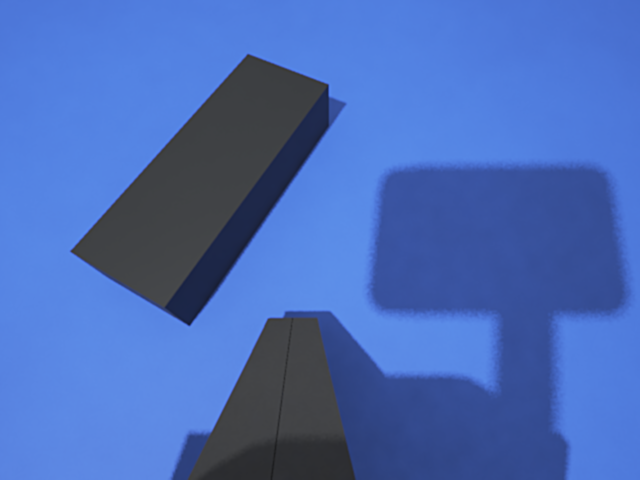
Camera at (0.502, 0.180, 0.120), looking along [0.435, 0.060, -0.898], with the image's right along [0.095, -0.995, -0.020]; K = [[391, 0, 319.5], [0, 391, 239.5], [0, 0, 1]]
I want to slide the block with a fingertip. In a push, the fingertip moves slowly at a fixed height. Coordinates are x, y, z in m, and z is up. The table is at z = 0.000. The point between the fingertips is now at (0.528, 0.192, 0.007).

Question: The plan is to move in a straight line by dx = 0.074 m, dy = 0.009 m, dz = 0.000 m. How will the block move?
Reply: It slides, and turns counterclockwise by about 15° (seen from above).

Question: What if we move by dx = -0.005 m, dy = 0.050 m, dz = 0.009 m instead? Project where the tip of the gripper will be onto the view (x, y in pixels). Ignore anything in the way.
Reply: (106, 320)

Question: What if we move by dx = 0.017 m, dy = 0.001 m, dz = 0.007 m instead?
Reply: (296, 260)
